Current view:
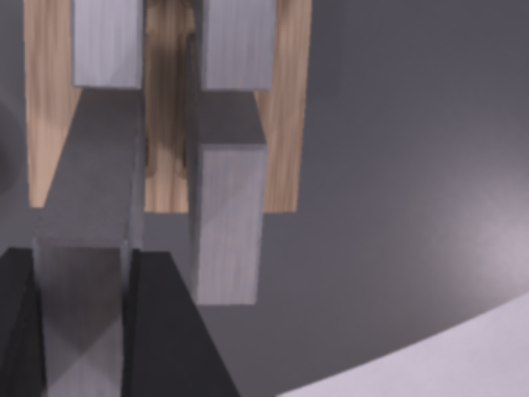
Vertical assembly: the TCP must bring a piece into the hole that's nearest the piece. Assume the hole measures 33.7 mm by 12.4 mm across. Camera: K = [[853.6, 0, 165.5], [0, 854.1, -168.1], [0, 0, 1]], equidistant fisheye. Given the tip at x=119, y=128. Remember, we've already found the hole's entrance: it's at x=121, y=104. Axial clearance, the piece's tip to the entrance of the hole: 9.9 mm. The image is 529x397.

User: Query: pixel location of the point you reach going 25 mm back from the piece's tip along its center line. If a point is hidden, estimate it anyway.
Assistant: x=112, y=173
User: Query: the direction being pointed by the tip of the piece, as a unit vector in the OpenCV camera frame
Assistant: [0.00, 0.00, 1.00]
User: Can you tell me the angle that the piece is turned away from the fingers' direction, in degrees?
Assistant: 0
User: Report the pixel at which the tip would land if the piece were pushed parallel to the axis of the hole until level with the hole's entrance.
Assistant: x=121, y=109
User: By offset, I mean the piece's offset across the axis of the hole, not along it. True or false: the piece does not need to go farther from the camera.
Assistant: True
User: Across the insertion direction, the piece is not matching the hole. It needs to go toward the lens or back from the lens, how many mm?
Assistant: Toward the lens, 1.2 mm.
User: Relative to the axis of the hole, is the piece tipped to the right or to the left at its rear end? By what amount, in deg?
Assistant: 1 deg left
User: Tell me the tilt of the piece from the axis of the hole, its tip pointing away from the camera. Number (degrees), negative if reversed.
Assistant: 5
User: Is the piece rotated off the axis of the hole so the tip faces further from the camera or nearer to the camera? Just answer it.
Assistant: further
